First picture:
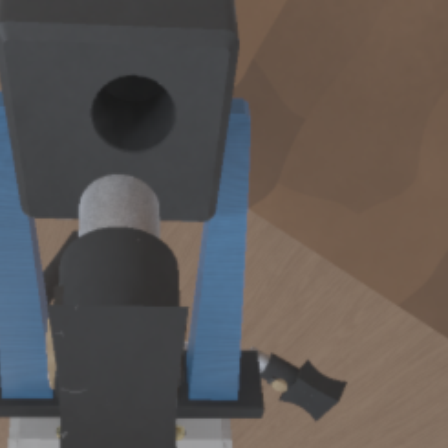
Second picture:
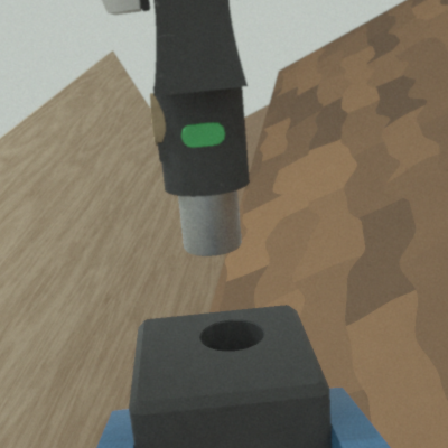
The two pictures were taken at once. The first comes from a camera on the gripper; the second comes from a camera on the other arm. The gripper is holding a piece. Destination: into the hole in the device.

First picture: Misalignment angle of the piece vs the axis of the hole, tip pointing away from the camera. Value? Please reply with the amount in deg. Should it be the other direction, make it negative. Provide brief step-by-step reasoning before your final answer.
If it were straight, the piece would be seen about 42° from end-on
It's seen about 42° from end-on
Its rear end leans 42 - 42 = 0°
Answer: 0

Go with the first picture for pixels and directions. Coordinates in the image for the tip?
[119, 205]

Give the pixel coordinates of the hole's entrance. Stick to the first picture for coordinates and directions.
[133, 116]

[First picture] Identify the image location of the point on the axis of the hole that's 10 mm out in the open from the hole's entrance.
[134, 154]

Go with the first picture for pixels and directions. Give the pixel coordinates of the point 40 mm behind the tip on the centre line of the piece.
[119, 410]

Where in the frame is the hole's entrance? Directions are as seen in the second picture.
[232, 334]

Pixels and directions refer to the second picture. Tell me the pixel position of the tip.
[212, 246]

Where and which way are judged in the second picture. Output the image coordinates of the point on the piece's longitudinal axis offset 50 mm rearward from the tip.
[190, 14]

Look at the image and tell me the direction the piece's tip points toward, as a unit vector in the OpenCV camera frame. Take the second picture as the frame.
[0.10, 0.95, 0.31]

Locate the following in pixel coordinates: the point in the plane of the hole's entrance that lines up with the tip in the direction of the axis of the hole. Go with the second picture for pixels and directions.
[221, 335]

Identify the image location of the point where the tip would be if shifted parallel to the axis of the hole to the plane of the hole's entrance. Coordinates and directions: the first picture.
[119, 114]

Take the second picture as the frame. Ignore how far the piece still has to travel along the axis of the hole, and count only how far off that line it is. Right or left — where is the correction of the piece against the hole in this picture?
Right

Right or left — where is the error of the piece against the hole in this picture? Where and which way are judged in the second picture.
Left
